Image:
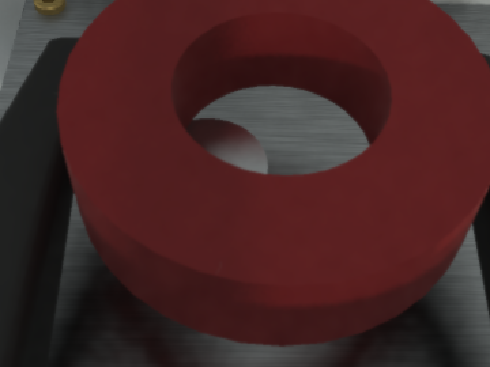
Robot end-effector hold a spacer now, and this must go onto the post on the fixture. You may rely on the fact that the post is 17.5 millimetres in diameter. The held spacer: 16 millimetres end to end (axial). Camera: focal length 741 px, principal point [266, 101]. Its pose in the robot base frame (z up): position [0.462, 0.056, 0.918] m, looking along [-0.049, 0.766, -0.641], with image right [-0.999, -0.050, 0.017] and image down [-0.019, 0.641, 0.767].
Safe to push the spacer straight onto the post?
Not yet. Move the spacer 9.8 mm left. Then slide it straight on.

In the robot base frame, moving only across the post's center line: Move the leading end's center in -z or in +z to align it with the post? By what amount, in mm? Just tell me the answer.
+z, 0.7 mm

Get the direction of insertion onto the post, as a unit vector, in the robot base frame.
[0.02, 1.00, 0.00]

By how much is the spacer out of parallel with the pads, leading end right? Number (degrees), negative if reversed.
2

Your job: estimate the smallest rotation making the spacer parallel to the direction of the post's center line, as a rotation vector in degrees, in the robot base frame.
[-2, 0, -2]

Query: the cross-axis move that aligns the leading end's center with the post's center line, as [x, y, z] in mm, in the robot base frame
[9.8, -0.2, 0.7]

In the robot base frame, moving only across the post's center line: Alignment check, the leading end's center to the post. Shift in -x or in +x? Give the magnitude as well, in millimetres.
+x, 9.8 mm

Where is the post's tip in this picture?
[208, 165]

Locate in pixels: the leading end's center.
[275, 157]

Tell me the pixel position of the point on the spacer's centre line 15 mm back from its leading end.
[281, 88]

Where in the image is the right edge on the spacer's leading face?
[470, 168]

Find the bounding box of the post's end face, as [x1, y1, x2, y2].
[147, 118, 267, 216]

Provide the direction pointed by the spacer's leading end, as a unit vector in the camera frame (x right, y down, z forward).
[-0.04, 0.66, 0.75]

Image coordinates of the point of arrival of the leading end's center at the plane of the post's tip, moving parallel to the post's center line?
[275, 162]

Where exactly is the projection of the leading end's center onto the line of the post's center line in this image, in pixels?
[208, 160]
